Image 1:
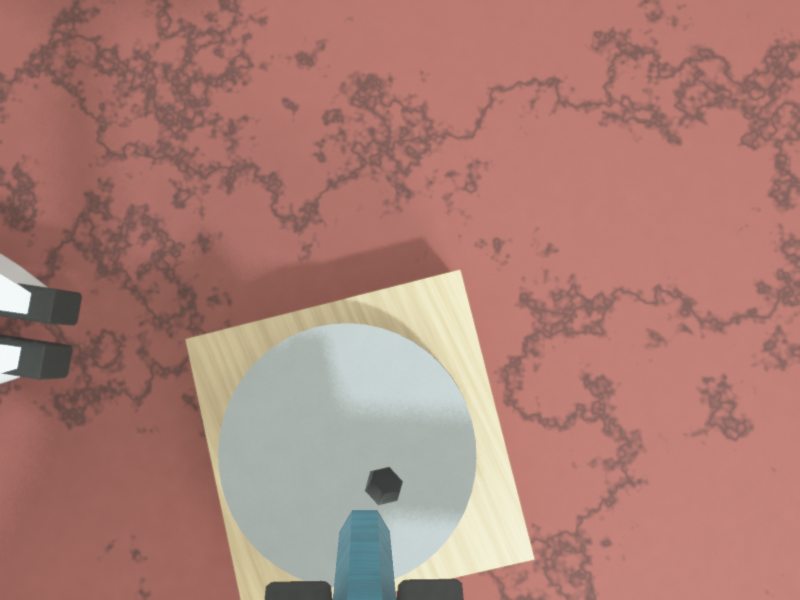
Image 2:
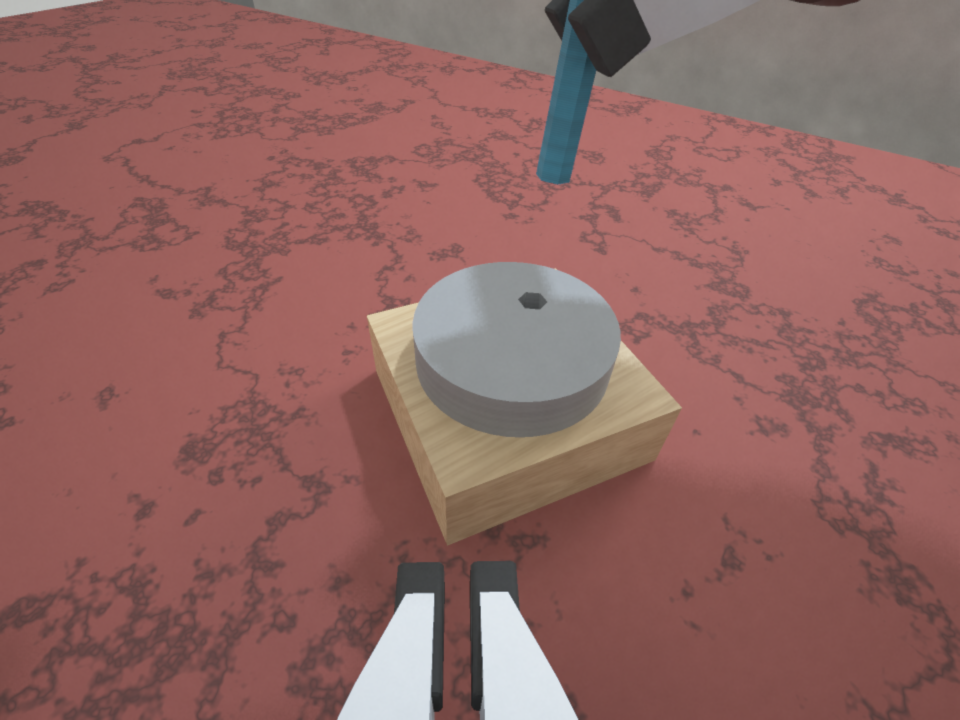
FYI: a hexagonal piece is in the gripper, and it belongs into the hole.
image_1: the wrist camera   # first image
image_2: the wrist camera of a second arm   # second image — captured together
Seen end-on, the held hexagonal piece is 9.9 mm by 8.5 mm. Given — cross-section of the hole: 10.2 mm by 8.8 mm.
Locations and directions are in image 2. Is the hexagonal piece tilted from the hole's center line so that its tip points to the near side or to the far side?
Near side

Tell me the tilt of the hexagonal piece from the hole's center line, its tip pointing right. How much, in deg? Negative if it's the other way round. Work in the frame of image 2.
-4

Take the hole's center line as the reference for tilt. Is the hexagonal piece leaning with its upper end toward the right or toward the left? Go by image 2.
Its upper end is leaning toward the right.

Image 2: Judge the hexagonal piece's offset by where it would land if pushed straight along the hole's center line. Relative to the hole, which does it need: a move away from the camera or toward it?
toward

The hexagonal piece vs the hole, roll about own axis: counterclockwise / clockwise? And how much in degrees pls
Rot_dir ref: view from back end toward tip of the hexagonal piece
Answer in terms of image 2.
14° clockwise
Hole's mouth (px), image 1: [383, 485]
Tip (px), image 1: [364, 531]
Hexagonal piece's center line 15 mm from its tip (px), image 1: [364, 562]
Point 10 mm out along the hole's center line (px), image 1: [379, 493]
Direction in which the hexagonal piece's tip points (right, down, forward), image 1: [-0.04, -0.04, 1.00]
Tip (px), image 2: [552, 178]
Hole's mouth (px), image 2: [532, 300]
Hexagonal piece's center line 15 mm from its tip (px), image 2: [564, 121]
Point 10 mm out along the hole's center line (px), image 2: [536, 276]
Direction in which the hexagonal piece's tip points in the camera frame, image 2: [-0.13, 0.78, 0.61]
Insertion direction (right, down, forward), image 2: [-0.03, 0.70, 0.72]
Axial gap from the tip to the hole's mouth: 43.3 mm
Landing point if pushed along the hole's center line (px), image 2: [535, 299]
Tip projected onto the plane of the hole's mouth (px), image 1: [384, 490]

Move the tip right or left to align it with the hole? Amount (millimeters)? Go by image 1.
0.3 mm left

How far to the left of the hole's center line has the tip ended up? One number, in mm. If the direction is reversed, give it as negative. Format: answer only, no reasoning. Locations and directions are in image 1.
-0.3

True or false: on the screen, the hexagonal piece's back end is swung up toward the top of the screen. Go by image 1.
False

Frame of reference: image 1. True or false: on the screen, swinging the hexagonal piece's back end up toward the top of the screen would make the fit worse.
False
